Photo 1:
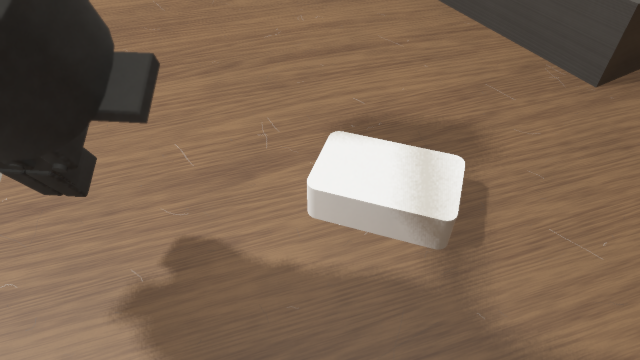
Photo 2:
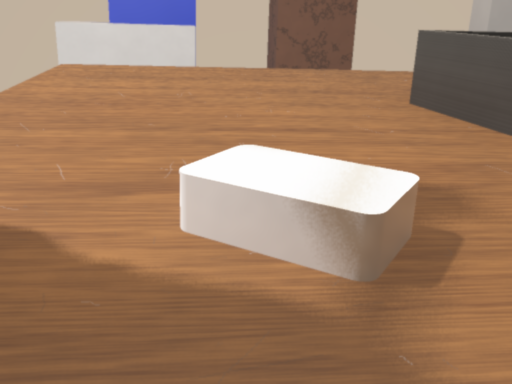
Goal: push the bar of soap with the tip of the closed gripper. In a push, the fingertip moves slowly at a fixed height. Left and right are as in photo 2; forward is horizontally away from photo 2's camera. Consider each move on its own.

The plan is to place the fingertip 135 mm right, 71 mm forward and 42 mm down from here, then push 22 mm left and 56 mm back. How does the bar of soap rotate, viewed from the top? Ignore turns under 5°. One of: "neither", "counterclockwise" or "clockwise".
counterclockwise

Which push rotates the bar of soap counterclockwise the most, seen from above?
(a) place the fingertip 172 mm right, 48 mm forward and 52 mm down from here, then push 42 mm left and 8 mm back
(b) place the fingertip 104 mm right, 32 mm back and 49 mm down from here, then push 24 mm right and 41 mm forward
(a)

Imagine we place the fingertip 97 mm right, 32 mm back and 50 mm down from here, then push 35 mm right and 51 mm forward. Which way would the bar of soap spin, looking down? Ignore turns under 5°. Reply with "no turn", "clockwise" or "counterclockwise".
clockwise

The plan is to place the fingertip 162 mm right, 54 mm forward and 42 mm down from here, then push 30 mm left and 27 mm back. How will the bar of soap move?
It slides, and turns counterclockwise by about 35° (seen from above).

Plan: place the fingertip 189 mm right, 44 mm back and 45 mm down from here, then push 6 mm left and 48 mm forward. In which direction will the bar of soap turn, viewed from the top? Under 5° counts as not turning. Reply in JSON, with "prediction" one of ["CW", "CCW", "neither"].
{"prediction": "CCW"}
